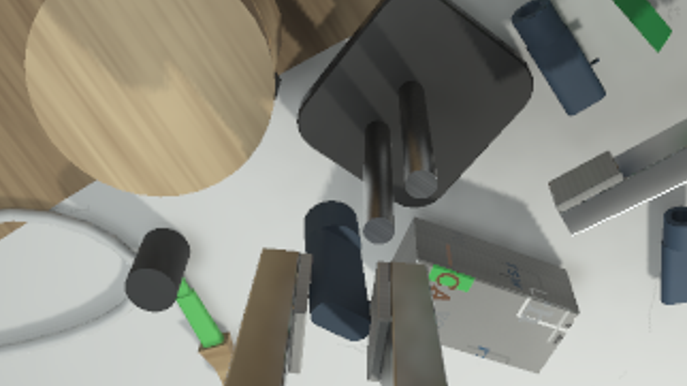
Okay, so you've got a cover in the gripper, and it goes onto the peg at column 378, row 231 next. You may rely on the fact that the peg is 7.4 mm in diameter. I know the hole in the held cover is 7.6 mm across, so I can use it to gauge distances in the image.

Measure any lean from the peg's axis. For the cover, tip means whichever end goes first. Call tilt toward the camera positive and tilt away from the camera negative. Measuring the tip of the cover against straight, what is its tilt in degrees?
+4°
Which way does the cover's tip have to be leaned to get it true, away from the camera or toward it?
Away
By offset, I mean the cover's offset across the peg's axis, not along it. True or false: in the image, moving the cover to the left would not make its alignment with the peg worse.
False
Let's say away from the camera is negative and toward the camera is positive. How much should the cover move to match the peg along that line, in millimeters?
-2.6 mm
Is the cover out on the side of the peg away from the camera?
No
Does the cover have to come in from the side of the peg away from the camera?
No
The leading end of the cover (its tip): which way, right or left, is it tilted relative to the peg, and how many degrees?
Left, 6°
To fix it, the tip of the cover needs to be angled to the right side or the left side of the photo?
It needs to be angled to the right side.
